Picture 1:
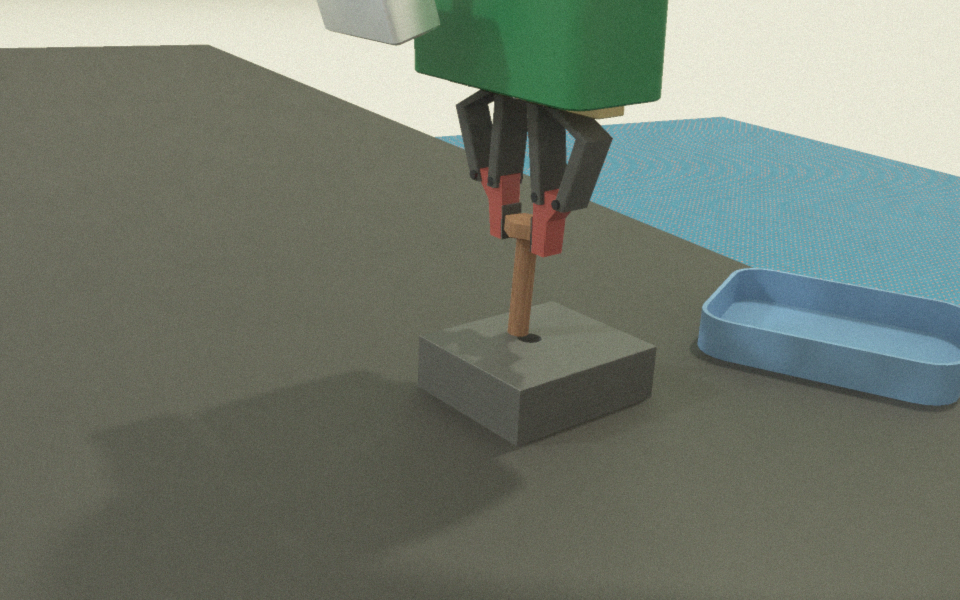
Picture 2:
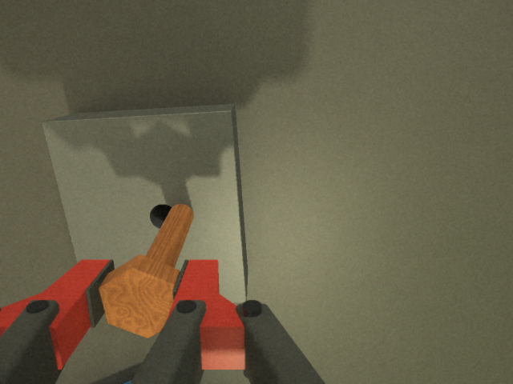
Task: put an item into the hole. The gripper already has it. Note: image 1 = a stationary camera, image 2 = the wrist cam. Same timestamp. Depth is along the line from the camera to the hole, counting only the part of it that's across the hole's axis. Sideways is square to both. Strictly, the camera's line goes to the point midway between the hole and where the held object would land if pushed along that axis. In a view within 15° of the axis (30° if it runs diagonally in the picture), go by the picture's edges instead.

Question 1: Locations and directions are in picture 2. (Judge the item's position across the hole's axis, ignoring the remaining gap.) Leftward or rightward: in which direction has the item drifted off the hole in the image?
Rightward
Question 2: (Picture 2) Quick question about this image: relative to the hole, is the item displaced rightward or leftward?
It's displaced rightward.
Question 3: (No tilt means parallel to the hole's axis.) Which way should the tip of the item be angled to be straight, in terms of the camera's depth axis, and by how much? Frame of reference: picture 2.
Away from the camera, 2°
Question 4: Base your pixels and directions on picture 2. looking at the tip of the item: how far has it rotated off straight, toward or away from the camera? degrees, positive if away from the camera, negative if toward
-2°
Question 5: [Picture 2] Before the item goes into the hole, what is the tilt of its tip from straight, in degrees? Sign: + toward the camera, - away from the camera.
+2°
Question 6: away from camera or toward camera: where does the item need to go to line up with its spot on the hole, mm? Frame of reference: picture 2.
away from camera, 5.1 mm
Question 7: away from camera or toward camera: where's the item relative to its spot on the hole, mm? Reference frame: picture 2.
toward camera, 5.1 mm
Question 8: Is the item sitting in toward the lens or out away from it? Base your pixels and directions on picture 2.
in
